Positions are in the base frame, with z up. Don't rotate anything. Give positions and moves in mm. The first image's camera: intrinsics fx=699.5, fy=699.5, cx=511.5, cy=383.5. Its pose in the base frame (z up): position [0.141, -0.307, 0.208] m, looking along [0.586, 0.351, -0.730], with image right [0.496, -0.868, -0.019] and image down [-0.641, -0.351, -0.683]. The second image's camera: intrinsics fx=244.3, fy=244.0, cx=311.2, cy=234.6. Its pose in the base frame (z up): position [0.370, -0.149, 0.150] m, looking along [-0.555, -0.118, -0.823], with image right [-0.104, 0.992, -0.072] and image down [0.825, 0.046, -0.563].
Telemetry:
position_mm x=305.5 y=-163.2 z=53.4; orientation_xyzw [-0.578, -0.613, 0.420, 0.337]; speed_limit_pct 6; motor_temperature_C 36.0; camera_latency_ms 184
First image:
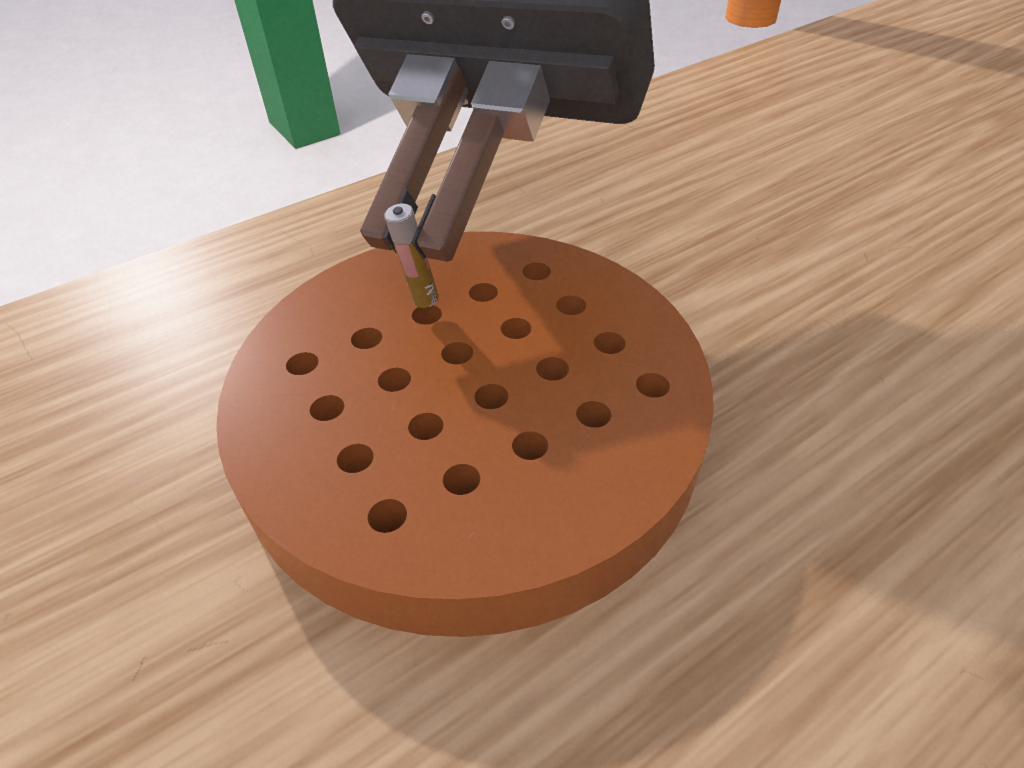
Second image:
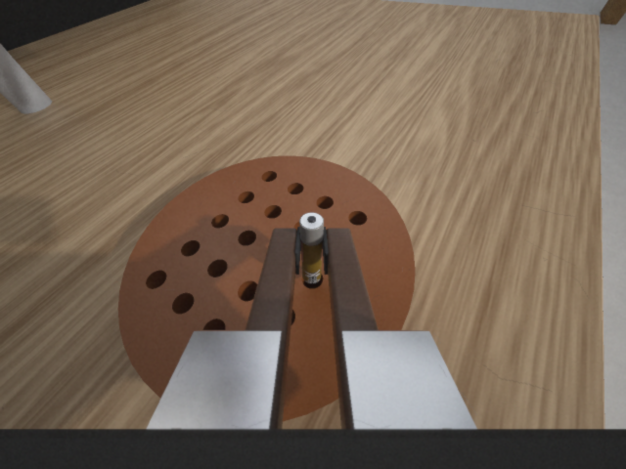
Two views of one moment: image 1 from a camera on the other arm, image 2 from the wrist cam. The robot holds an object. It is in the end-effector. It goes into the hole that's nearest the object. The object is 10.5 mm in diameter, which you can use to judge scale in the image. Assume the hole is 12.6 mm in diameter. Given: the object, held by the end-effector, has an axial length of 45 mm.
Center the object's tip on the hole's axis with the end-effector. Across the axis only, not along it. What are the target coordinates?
x=304.2 y=-163.4 z=53.4
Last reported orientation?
[-0.578, -0.613, 0.420, 0.337]
